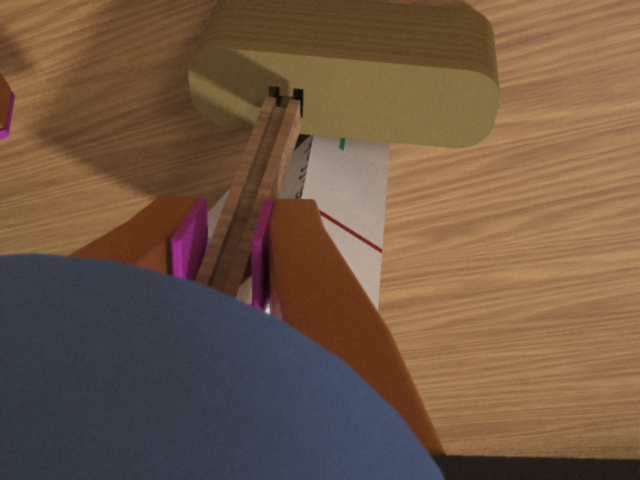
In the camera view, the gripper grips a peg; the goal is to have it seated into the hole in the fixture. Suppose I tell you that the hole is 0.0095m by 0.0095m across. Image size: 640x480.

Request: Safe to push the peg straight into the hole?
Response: Not yet. Swing the peg's tail end 3 degrees right, pivoting on its tip. Then slide it straight in.
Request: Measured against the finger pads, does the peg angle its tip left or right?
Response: right
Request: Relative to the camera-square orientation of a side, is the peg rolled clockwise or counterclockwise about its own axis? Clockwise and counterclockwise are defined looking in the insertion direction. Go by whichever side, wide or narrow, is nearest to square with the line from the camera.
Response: counterclockwise
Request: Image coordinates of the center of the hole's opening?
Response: (285, 102)
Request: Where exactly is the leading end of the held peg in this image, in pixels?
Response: (283, 112)
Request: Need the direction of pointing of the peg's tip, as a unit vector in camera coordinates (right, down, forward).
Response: [0.17, -0.71, 0.68]
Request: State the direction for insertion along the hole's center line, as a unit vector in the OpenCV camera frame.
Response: [0.11, -0.72, 0.68]
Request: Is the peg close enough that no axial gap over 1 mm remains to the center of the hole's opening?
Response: no
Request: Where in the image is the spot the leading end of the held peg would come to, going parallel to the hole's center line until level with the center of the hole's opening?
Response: (286, 102)
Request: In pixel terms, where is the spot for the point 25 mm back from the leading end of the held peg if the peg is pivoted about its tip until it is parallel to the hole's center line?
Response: (268, 174)
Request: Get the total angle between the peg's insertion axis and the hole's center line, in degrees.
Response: 3
